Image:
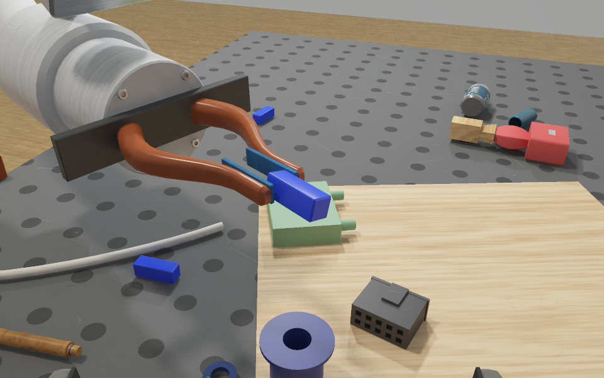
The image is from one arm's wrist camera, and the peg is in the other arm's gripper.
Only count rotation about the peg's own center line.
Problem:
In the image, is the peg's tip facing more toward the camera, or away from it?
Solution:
toward

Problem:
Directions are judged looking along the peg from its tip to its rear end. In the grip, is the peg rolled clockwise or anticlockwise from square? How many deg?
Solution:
15° clockwise
